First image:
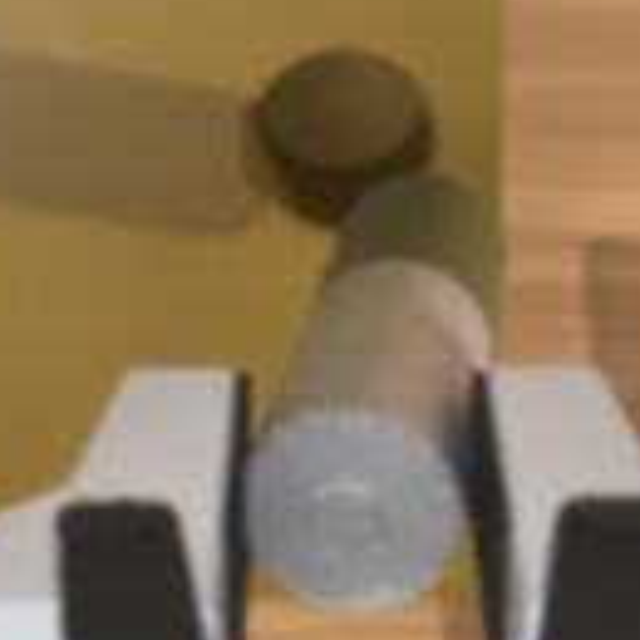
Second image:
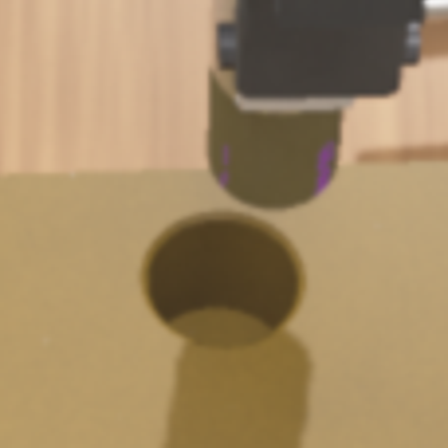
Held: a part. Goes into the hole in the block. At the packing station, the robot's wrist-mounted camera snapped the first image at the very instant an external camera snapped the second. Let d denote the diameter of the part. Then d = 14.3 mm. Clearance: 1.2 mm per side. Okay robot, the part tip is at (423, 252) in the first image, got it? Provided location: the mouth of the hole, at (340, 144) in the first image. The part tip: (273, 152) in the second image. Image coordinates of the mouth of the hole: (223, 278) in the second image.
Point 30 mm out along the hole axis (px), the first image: (342, 262)
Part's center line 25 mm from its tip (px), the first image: (391, 363)
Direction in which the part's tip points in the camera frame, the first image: [0.12, -0.39, 0.91]
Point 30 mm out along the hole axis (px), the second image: (232, 118)
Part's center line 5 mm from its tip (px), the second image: (274, 130)
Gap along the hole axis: 13.8 mm
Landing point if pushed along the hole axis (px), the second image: (268, 225)
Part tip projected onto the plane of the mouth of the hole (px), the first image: (416, 199)
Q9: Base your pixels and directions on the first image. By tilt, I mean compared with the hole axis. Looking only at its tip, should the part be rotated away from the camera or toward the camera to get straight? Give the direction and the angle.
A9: Toward the camera, 2°
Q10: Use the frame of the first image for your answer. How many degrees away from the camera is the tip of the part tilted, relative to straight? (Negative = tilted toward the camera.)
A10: 2°
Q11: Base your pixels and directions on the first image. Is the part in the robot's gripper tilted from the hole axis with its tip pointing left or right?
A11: Right
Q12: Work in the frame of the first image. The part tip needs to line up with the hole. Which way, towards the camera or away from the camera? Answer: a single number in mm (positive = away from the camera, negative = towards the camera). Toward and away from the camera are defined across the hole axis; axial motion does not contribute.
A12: -5.7
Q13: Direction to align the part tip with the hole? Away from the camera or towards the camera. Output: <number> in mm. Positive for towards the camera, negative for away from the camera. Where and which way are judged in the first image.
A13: 5.7
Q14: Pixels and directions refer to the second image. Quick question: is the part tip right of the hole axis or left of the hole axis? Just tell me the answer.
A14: Right
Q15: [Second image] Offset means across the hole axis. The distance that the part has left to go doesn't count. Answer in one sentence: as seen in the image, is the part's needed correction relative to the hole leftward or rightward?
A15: Its needed correction is leftward.
